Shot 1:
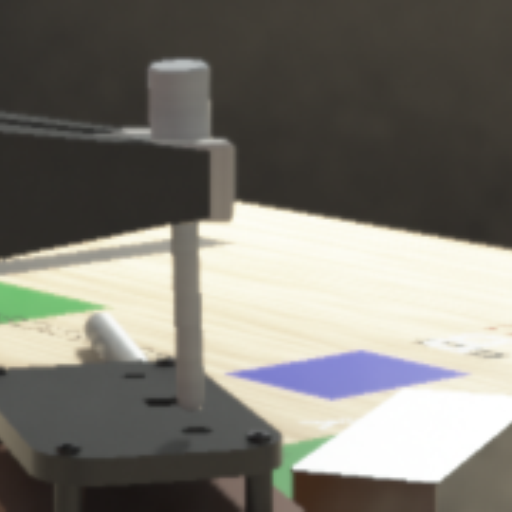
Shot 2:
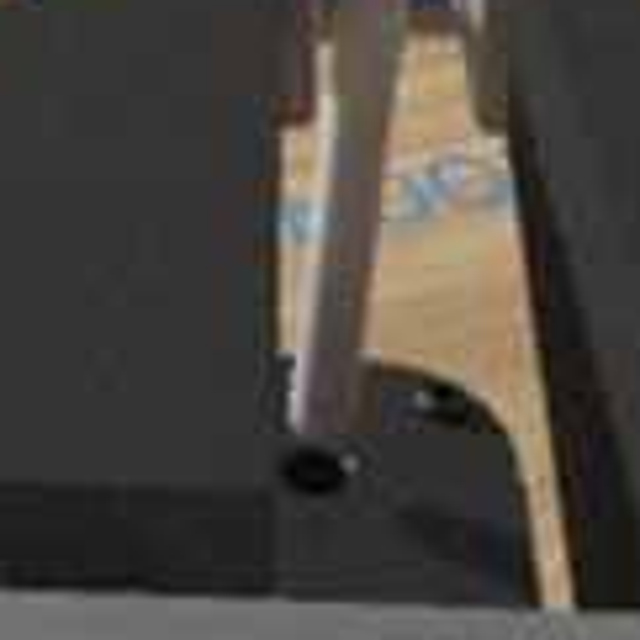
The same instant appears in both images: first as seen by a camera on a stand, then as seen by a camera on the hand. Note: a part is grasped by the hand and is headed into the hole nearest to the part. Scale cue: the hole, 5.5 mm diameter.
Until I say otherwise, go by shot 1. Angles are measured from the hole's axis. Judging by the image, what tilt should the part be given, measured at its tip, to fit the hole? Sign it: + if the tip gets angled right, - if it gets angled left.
-2°
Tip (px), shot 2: [319, 438]
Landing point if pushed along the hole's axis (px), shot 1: [191, 431]
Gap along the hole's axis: 3.5 mm
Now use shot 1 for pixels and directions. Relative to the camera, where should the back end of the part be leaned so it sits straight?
Away from the camera
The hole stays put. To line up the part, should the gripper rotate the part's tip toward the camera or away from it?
Rotate the tip 4° toward the camera.
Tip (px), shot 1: [191, 411]
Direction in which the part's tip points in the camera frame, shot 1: [0.04, 0.99, 0.09]
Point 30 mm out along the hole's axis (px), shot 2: [332, 111]
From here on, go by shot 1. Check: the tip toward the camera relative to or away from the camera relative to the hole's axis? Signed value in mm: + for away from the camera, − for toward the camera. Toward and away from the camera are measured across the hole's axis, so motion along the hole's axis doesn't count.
-0.4
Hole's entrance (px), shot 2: [315, 471]
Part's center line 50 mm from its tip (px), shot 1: [180, 128]
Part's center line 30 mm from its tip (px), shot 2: [362, 86]
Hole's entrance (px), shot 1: [196, 430]
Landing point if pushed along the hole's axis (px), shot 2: [317, 479]
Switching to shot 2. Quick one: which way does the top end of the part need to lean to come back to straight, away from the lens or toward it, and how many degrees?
Away from the lens, 3°
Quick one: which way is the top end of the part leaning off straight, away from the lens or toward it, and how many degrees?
Toward the lens, 3°
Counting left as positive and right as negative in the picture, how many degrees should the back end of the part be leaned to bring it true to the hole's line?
4°
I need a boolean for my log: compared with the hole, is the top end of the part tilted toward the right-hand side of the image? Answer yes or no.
yes
